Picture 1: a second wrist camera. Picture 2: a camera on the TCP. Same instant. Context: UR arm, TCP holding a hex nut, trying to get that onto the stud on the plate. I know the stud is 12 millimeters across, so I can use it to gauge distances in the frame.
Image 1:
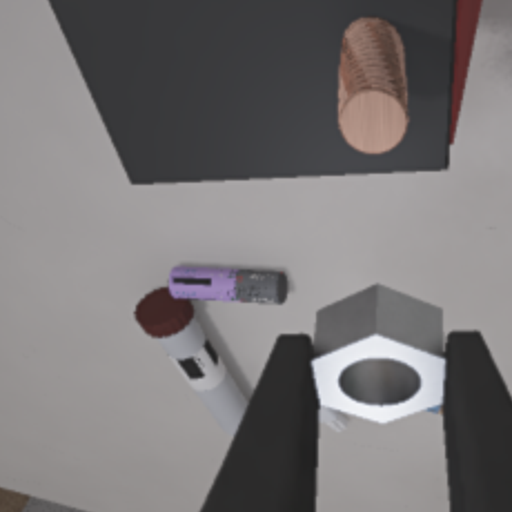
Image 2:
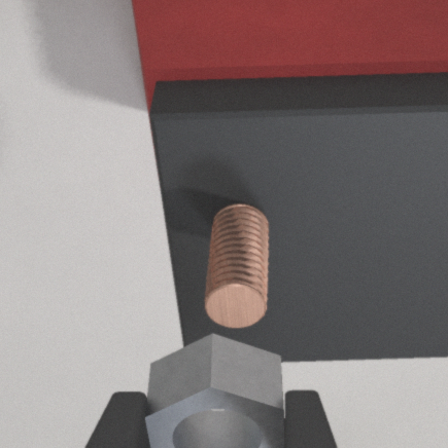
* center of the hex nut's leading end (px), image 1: (381, 332)
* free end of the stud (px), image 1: (373, 123)
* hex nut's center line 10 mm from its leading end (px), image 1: (379, 382)
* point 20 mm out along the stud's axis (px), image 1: (374, 200)
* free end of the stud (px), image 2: (235, 307)
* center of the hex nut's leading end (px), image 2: (218, 383)
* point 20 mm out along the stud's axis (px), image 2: (230, 390)
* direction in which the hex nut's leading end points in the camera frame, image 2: [-0.06, -0.58, 0.81]
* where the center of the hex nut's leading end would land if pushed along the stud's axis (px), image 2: (229, 243)
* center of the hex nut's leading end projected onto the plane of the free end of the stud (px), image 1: (378, 203)
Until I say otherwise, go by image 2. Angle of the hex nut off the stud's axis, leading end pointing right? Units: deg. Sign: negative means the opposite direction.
-2
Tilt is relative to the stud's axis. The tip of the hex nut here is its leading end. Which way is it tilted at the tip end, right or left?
left
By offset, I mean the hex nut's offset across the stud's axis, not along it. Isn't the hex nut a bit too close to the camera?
Yes
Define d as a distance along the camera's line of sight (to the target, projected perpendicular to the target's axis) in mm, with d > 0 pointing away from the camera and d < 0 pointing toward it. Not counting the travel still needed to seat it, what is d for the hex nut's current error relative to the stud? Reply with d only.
-16
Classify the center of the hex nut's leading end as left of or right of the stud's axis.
left
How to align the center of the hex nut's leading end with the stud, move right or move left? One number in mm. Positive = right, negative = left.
2
